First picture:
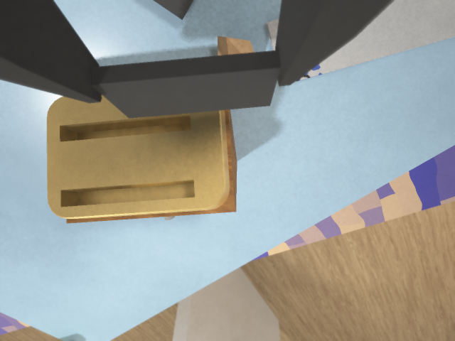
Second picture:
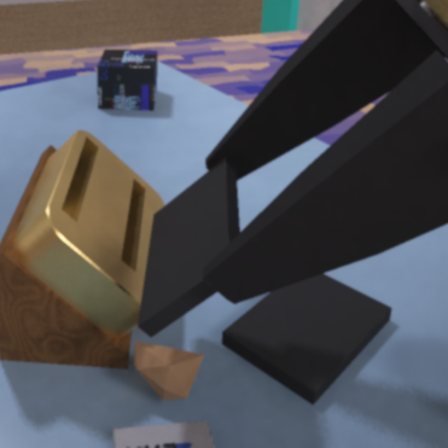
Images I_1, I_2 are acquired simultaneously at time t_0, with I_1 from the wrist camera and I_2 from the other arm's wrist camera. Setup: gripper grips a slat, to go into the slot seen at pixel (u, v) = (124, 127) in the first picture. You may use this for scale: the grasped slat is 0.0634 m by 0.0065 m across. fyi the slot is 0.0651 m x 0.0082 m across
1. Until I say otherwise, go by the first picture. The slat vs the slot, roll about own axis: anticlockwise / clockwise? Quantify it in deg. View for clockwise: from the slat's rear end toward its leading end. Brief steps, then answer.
Across its leading end, its midline runs from [128, 111] to [269, 99]
Matched to the slot, that would run from [128, 110] to [269, 100]
So it's rolled about 1° anticlockwise
Answer: Anticlockwise, 1°
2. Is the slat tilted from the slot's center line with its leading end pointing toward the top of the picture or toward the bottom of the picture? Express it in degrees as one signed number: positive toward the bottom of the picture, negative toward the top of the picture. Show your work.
Leading end at [198, 105]
30 mm back along its center line: [189, 80]
If it were straight, that would be at [184, 81]
The difference has a component of 0.4 px toward the top of the picture
At about 2.63 px/mm, that's 0.4 / 2.63 = 0.2 mm
Its rear end leans asin(0.2 / 30) = 0° that way
Answer: 0
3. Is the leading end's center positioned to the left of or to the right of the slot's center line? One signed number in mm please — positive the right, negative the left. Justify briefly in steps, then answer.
Leading end at [198, 105], slot at [124, 127]
Gap along the axis ≈ 9.4 mm
Pushed straight in, it lands at [202, 111]
Its miss has a component of 78.1 px to the right
Scale that way ≈ 2.05 px/mm
Offset = 78.1 / 2.05 = 38.1 mm
Answer: 38.1
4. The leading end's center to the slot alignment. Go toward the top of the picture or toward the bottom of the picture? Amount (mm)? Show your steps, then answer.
Leading end at [198, 105], slot at [124, 127]
Gap along the axis ≈ 9.4 mm
Pushed straight in, it lands at [202, 111]
Its miss has a component of 14.6 px toward the top of the picture
Scale that way ≈ 2.05 px/mm
Offset = 14.6 / 2.05 = 7.1 mm
Answer: Down, 7.1 mm
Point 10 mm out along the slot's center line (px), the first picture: [115, 122]
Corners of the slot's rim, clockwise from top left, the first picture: [59, 125], [190, 113], [191, 130], [59, 141]
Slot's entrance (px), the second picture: [134, 220]
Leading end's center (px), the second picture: [152, 269]
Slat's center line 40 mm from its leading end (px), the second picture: [228, 211]
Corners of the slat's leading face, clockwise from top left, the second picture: [153, 214], [164, 224], [150, 338], [136, 327]
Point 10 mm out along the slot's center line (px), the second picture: [150, 207]
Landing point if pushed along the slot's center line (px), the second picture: [135, 282]
